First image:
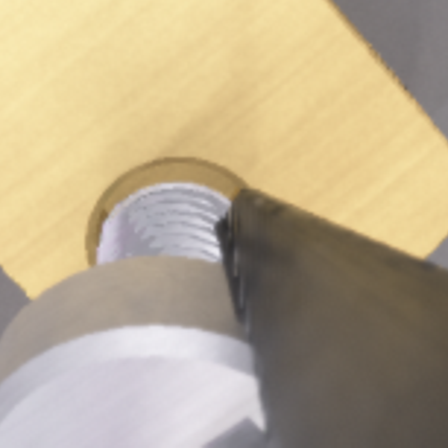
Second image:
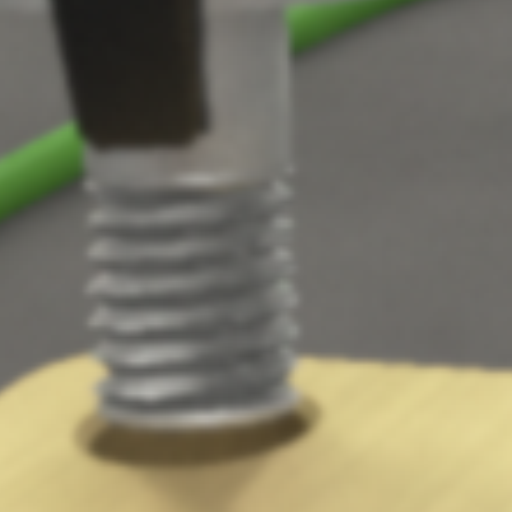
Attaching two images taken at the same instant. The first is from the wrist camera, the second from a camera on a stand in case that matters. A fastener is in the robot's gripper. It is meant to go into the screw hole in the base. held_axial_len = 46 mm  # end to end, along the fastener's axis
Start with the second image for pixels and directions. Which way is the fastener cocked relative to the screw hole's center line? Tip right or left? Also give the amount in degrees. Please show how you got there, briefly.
Tip at [197, 410]
10 mm back along its center line: [192, 281]
If it were straight, that would be at [186, 285]
The difference has a component of 7.1 px right
At about 13.35 px/mm, that's 7.1 / 13.35 = 0.5 mm
Its tail end leans asin(0.5 / 10) = 3° that way, so its tip points left
Final answer: Left, 3 deg
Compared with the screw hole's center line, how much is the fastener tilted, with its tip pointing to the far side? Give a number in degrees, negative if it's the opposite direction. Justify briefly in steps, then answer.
If it were straight, the fastener would be seen about 71° from end-on
It's seen about 77° from end-on
Its tail end leans 77 - 71 = 6° to the far side, so its tip points to the near side
Final answer: -6
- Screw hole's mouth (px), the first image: [177, 241]
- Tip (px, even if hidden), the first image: [177, 245]
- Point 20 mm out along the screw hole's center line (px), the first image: [190, 319]
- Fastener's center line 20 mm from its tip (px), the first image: [170, 340]
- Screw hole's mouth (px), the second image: [197, 423]
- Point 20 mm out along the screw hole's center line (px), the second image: [175, 172]
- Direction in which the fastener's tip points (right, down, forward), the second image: [0.02, 0.99, 0.12]
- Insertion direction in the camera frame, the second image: [0.05, 0.97, 0.24]
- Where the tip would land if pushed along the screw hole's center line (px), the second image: [198, 423]
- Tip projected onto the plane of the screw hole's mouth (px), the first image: [176, 241]
